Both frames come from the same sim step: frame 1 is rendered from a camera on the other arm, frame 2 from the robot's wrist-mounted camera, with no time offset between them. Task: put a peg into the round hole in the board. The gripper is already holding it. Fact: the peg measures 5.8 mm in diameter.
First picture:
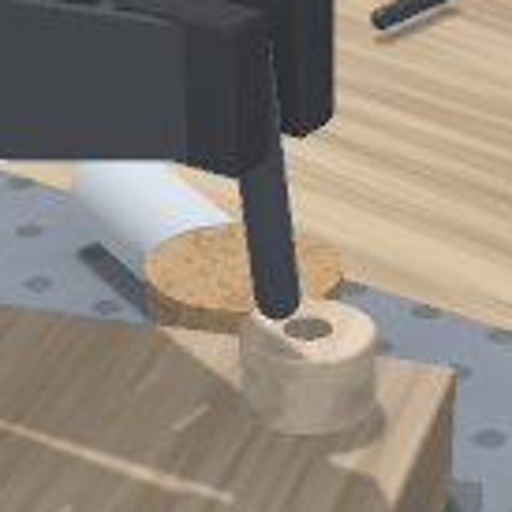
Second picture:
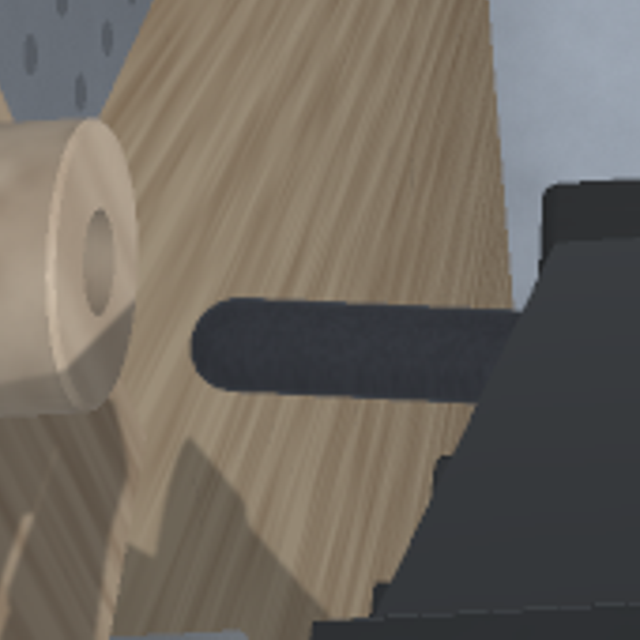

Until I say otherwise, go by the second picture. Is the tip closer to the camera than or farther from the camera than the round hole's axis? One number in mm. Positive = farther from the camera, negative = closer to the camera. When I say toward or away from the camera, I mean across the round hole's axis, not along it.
4.6
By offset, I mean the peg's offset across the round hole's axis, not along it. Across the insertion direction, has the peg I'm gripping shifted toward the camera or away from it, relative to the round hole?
It has shifted away from the camera.
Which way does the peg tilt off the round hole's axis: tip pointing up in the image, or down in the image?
Up
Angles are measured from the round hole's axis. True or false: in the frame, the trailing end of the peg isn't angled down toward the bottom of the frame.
False
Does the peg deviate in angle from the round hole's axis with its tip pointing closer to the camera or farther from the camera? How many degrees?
2° farther
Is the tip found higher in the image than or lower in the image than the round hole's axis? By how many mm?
5.2 mm lower
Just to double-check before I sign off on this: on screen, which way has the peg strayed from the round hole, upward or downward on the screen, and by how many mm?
Downward, 5.2 mm
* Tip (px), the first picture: (280, 317)
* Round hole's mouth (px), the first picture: (308, 328)
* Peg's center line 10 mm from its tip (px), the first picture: (270, 244)
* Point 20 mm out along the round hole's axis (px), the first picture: (307, 184)
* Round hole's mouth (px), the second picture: (99, 261)
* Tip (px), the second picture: (192, 342)
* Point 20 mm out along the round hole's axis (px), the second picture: (418, 244)
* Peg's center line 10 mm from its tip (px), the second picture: (346, 349)
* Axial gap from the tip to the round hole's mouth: 4.7 mm
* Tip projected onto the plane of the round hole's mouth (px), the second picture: (119, 346)
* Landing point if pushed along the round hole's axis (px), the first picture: (280, 350)
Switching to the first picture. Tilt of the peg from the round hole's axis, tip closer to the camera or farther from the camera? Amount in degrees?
1° closer
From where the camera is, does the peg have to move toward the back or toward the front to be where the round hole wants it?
back
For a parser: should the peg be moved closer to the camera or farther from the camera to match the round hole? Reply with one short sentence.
It should be moved farther from the camera.
